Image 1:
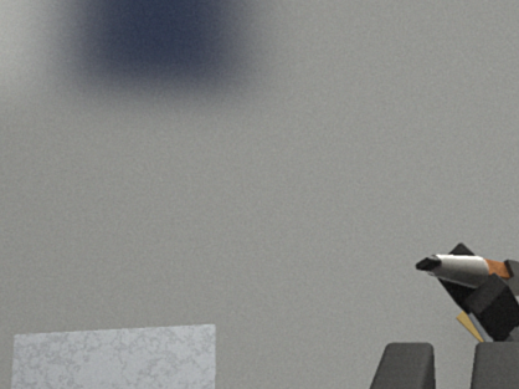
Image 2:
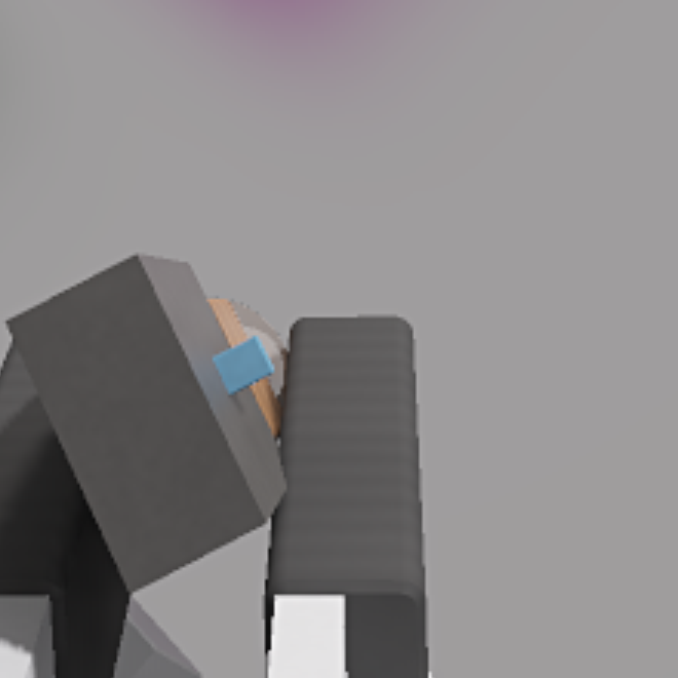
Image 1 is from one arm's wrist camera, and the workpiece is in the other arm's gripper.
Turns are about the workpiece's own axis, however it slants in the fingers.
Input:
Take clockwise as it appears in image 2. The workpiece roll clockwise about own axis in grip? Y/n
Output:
no

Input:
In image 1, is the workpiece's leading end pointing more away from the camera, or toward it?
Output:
toward
